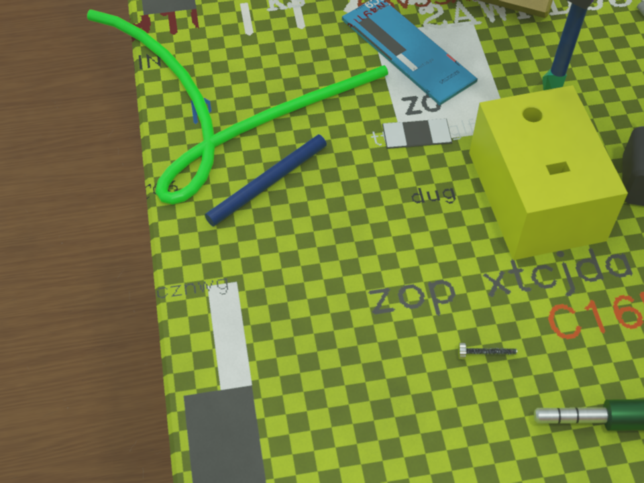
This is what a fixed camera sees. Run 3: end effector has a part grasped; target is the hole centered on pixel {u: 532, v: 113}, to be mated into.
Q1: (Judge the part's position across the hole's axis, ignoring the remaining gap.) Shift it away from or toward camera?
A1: Toward
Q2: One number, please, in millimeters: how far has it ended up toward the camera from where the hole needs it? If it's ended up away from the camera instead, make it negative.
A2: -15.9 mm
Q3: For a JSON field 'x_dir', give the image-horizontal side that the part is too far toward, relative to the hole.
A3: right
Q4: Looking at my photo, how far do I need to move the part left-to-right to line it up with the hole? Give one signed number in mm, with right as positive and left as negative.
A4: -6.1 mm
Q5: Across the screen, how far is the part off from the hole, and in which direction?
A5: 6.1 mm to the right
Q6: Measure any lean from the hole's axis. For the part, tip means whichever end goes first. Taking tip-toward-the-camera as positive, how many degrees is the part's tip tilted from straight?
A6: 5 degrees
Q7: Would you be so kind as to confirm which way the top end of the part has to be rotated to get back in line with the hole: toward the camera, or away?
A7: Toward
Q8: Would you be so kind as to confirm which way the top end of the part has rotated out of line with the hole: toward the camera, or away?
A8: Away
